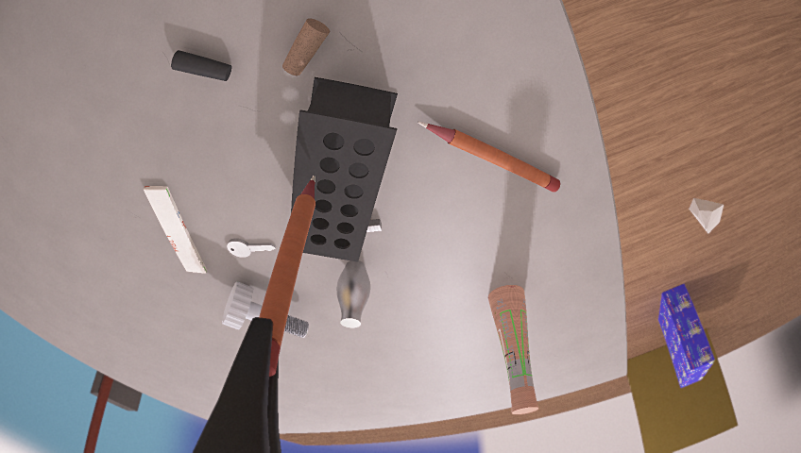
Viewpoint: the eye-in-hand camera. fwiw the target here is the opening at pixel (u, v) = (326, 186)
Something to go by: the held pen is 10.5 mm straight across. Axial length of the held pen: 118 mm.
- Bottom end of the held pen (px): (314, 176)
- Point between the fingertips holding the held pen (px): (266, 328)
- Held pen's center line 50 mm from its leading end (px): (295, 236)
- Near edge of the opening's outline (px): (327, 179)
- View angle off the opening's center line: 43°
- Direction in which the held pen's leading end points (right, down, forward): [0.00, -0.66, 0.75]
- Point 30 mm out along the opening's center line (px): (318, 224)
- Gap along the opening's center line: 4.8 mm
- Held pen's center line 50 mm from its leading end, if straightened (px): (297, 245)
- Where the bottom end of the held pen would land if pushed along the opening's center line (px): (315, 170)
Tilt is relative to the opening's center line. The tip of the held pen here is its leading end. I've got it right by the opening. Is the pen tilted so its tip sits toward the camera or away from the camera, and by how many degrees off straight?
Tip away from the camera, 6°
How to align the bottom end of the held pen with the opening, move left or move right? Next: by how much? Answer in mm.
Right, 8.3 mm
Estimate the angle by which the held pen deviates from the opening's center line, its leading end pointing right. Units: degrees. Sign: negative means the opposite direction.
2
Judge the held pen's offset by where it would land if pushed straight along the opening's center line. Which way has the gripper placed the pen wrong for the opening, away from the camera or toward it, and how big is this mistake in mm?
Toward the camera, 10.1 mm.
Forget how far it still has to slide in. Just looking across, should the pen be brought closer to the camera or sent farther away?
farther away
